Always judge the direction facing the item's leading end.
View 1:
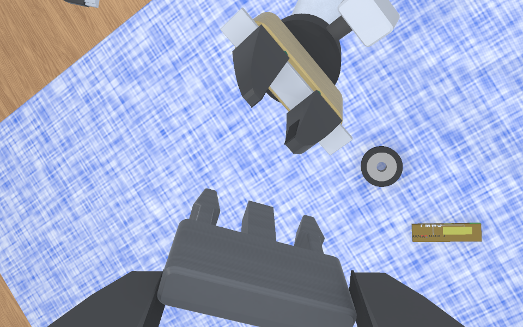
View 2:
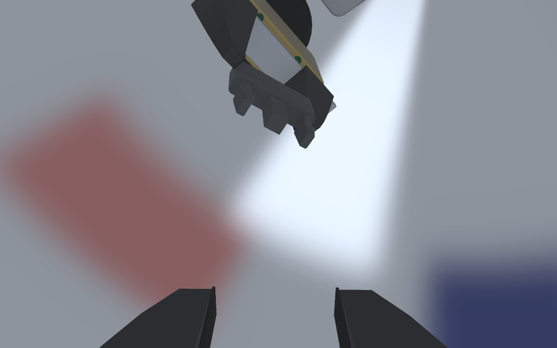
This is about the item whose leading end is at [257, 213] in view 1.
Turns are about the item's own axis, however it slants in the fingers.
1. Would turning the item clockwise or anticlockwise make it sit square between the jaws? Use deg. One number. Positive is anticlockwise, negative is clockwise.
-17
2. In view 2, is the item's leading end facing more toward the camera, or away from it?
toward
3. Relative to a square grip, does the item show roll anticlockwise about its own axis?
yes
